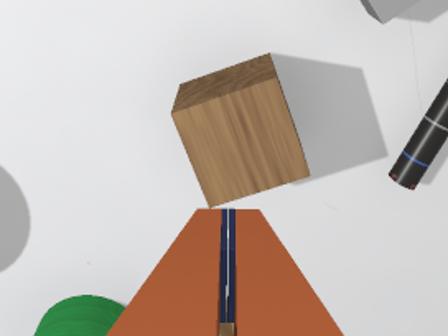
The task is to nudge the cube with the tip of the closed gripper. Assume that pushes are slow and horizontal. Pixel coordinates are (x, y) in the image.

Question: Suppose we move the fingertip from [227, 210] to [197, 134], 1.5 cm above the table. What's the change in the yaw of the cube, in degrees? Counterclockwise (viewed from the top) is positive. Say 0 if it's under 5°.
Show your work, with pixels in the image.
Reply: In the image, it goes mostly up.
The center of mass is at [240, 126]. Projected to the push's height, it's at [240, 119].
The push's line passes left of the center of mass.
Pushing up, left of the center of mass, turns it clockwise.
Answer: -41
